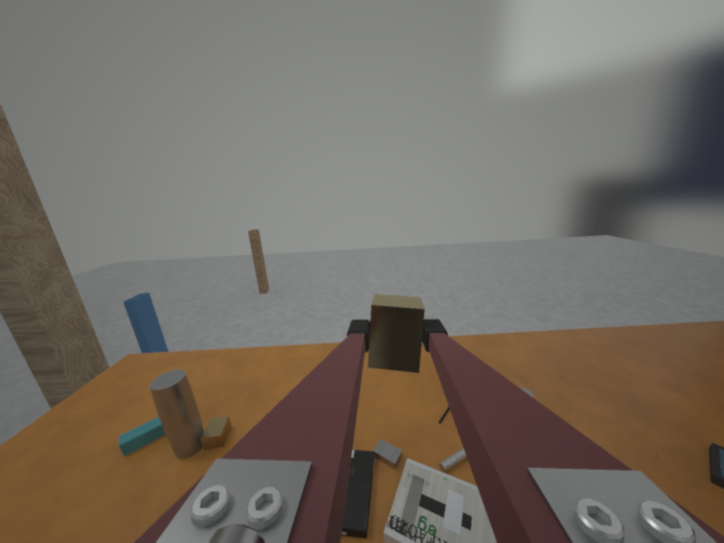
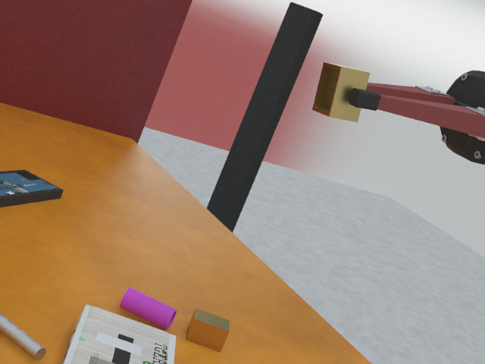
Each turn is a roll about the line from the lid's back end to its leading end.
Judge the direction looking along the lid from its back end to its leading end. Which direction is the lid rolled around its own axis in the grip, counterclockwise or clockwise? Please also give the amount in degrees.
5 deg clockwise

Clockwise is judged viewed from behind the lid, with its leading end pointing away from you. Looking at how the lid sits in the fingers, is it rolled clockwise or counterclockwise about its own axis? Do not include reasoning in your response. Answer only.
clockwise
